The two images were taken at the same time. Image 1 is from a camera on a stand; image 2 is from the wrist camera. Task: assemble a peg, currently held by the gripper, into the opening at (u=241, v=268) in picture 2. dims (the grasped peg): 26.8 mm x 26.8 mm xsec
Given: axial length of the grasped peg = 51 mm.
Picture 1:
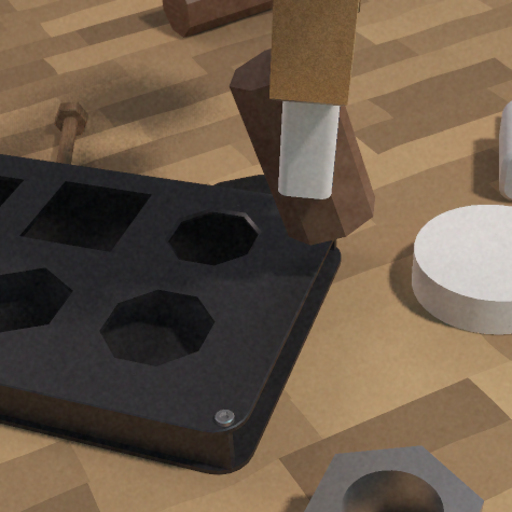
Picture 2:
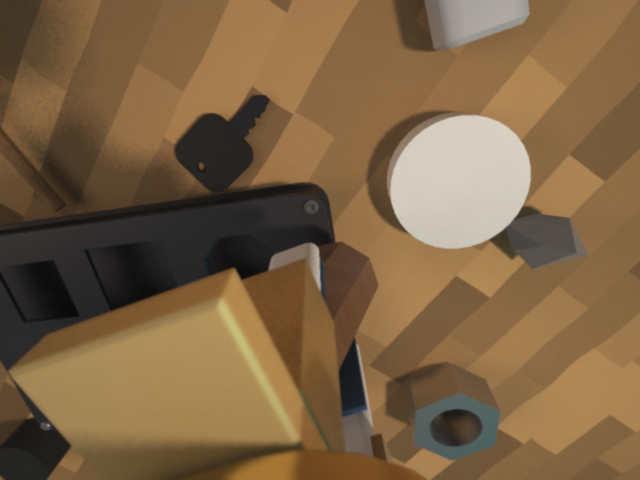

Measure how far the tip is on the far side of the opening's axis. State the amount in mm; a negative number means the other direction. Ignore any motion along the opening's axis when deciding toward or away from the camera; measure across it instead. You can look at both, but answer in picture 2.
-17.2

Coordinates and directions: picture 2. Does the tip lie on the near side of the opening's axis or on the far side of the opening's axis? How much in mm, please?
near side, 17.2 mm

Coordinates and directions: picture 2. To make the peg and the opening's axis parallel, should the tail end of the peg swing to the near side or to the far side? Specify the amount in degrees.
near side, 8°

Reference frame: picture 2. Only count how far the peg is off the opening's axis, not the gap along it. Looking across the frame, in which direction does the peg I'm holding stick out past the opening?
To the right.

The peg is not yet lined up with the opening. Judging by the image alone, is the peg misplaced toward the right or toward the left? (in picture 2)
Toward the right

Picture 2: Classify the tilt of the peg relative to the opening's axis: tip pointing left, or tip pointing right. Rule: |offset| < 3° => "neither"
right

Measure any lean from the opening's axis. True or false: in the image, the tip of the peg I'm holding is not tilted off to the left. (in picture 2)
True

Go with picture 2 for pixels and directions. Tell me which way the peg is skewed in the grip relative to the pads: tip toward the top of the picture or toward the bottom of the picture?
down
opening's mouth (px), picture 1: (213, 235)
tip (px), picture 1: (332, 217)
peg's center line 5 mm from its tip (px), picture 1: (327, 203)
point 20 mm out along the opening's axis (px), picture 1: (207, 184)
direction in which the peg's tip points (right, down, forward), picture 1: [0.36, 0.73, 0.58]
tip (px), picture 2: (339, 276)
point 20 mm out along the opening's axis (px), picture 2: (228, 294)
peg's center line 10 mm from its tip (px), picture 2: (330, 291)
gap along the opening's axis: 15.1 mm
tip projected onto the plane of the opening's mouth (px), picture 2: (340, 258)
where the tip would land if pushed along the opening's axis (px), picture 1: (331, 256)
